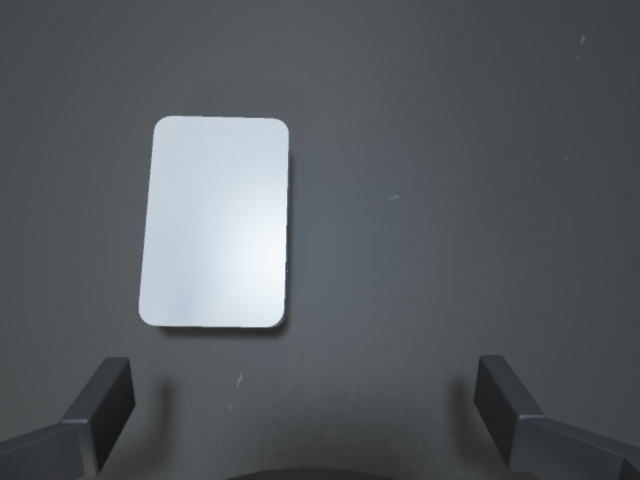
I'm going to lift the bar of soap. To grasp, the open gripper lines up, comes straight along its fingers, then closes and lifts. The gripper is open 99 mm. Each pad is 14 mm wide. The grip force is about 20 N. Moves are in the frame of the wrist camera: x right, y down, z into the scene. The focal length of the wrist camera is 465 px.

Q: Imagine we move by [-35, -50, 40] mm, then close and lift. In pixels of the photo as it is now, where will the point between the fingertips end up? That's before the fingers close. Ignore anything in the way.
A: [217, 214]

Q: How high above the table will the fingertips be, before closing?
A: 18 mm

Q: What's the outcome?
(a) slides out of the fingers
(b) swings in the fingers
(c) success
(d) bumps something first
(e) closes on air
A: c

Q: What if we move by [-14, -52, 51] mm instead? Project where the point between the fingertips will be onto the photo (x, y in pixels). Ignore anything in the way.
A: [275, 212]

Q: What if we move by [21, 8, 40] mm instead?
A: [365, 369]

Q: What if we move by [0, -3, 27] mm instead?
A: [308, 347]

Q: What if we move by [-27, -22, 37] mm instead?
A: [235, 291]

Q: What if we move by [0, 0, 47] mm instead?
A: [309, 344]

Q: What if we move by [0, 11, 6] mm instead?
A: [306, 410]

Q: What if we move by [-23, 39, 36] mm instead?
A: [245, 457]
